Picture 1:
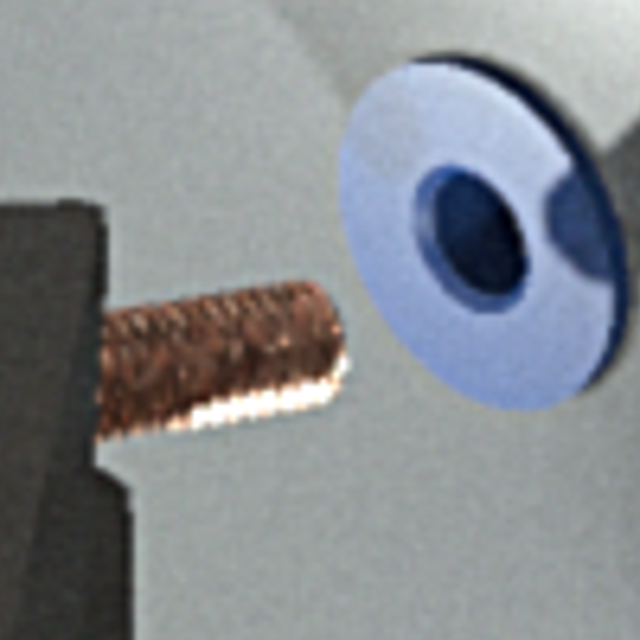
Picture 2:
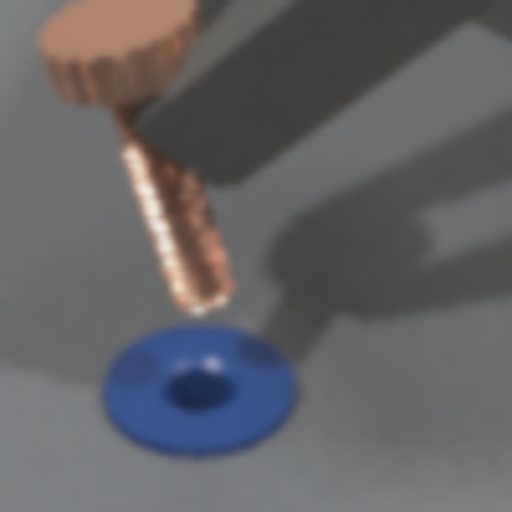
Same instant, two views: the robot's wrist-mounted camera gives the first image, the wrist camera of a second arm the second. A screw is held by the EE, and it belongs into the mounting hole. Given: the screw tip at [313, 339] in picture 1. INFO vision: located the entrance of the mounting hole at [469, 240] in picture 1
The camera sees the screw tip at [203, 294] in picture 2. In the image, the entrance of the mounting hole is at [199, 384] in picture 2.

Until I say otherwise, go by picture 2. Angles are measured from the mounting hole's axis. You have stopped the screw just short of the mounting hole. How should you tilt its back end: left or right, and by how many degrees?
Right, 14°
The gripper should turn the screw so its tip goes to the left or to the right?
So the tip goes to the left.
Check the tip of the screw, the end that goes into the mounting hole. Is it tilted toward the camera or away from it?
Toward the camera
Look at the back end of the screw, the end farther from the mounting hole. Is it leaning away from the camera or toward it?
Away
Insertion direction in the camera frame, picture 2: [-0.04, 0.79, 0.61]
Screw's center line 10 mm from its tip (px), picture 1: [127, 372]
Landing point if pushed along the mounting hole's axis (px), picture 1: [477, 253]
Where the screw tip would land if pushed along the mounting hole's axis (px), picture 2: [205, 387]
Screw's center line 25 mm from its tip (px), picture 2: [129, 60]
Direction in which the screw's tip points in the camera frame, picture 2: [0.21, 0.83, 0.52]
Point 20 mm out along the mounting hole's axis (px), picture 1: [169, 397]
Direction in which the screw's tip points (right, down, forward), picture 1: [0.81, -0.15, 0.56]
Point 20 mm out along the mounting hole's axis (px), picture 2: [195, 217]
